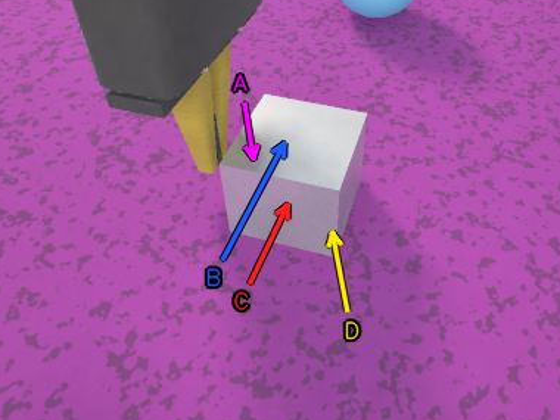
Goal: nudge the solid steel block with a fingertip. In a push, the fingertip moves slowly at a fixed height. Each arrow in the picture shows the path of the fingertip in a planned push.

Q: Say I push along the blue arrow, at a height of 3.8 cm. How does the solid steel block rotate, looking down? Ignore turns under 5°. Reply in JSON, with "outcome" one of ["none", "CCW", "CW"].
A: {"outcome": "CW"}
